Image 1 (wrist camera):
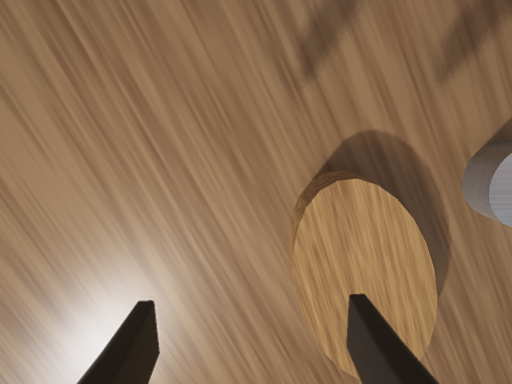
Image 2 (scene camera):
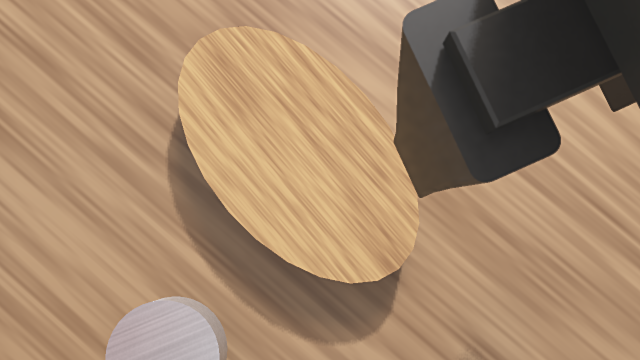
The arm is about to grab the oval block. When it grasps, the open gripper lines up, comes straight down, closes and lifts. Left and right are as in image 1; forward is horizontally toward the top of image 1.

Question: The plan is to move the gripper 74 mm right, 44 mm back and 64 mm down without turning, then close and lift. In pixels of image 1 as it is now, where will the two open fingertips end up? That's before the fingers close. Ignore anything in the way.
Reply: (331, 321) and (441, 317)

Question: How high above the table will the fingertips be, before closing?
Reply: 27 mm

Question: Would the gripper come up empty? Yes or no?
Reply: Yes

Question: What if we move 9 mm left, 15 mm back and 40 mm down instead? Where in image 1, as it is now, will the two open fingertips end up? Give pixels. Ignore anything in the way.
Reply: (164, 300) and (300, 296)

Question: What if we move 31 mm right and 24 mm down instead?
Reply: (253, 287) and (407, 282)

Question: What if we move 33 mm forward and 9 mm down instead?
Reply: (157, 220) and (346, 215)

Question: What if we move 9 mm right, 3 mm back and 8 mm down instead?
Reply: (190, 319) and (366, 314)

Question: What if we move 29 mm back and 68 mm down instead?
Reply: (194, 293) and (307, 290)

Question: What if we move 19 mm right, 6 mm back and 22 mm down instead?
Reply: (223, 303) and (377, 299)
